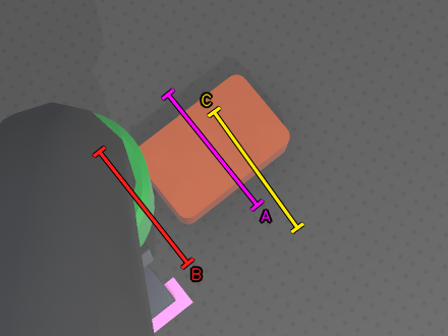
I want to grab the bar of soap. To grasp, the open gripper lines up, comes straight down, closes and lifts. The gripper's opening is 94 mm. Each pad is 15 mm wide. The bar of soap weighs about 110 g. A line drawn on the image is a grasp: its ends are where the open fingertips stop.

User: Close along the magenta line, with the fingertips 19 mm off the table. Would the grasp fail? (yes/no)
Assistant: no
